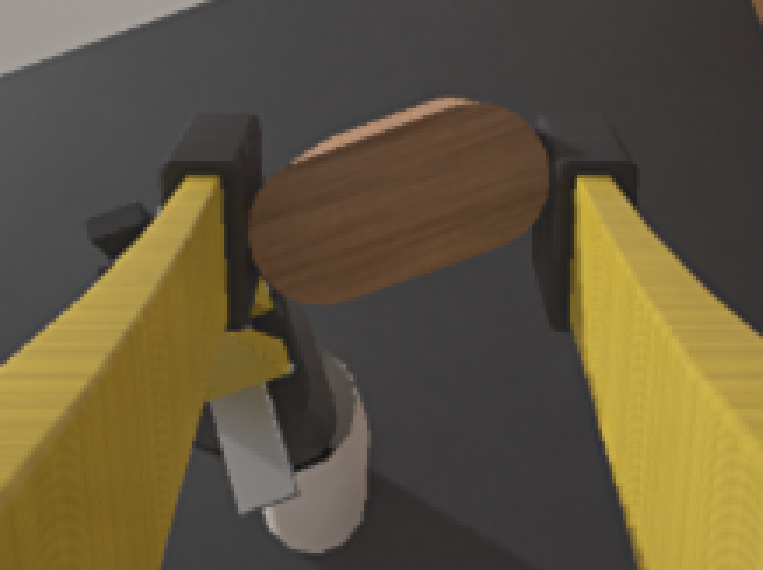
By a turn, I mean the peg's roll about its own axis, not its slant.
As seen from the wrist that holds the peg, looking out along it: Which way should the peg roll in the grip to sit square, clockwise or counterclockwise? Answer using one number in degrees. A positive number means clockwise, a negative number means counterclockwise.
+20
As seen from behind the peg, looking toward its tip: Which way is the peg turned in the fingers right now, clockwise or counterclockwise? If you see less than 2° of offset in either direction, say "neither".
counterclockwise
